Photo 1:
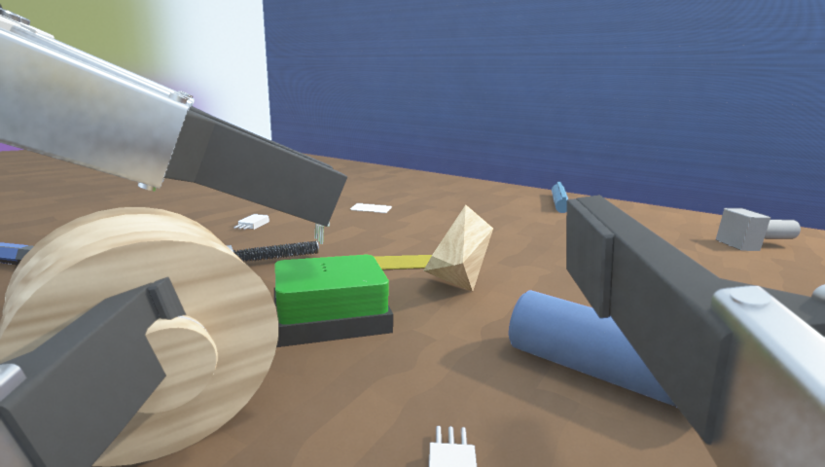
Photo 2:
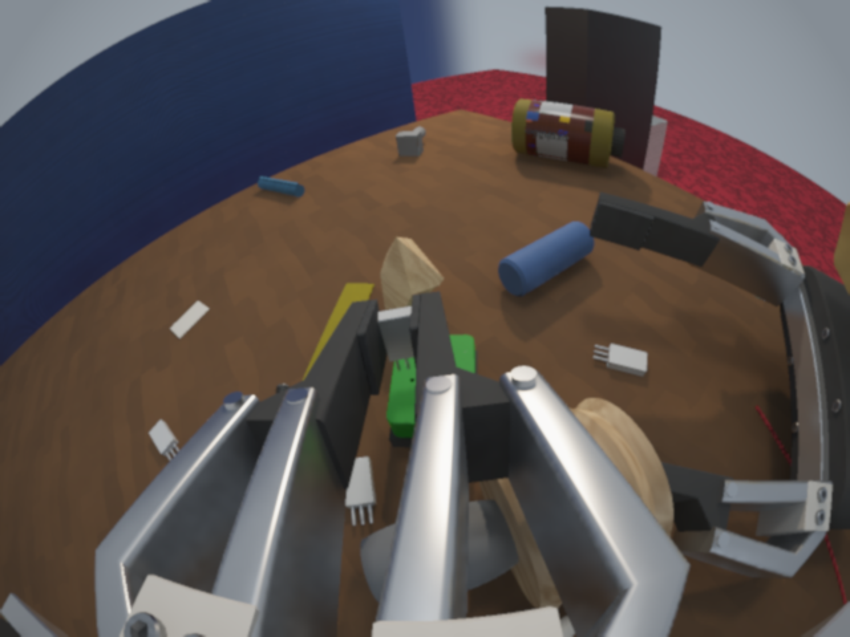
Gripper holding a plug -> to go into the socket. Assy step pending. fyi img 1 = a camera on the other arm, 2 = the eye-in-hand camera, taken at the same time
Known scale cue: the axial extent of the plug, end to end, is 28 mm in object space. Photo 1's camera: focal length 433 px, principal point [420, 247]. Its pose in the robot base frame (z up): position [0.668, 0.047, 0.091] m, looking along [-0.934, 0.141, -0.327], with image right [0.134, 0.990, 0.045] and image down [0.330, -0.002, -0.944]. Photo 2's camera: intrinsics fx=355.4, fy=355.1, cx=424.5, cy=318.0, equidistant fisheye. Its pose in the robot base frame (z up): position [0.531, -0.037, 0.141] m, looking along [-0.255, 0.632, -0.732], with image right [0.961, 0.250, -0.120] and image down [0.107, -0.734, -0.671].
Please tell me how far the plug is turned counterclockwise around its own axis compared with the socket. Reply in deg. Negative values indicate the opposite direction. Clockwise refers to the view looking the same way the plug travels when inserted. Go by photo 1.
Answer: 12
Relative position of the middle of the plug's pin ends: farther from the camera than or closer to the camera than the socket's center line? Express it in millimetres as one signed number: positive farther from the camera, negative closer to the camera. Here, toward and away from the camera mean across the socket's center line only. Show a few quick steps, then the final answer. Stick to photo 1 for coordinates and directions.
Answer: Photo 1: leading end at [318, 241], socket at [323, 267]
Photo 2: leading end at [408, 368], socket at [420, 380]
Let g be the gap along the axis, d the offset away from photo 1's camera, and s the offset to the right in photo 1
s ≈ -1.8 mm
In photo 1 it looks 10.9 mm out along the axis: 0.93 g + 0.37 d = 10.9
In photo 2 it looks -3.3 mm across the axis (right is positive): -0.93 d + 0.36 s = -3.3
Solving: g = 10.6 mm, d = 2.9 mm
Answer: 2.9
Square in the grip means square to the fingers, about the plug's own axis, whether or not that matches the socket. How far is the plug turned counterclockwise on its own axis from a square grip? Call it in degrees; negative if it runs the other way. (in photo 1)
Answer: 5
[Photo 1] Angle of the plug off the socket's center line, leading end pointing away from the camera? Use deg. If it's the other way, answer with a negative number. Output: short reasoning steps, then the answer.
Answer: If it were straight, the plug would be seen about 72° from end-on
It's seen about 72° from end-on
Its back end leans 72 - 72 = 0°
Answer: 0
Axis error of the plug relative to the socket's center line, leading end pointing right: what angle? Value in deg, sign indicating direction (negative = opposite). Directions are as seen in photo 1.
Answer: -4
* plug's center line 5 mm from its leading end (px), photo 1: [319, 229]
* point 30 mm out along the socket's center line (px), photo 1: [321, 196]
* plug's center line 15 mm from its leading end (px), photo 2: [402, 341]
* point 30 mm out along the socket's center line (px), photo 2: [409, 331]
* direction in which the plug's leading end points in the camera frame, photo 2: [0.12, 0.72, 0.68]
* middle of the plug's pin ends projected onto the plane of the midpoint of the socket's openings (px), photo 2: [412, 383]
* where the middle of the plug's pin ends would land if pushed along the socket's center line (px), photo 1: [319, 264]
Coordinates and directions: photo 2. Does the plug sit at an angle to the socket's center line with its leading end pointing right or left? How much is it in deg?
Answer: 1 degree left
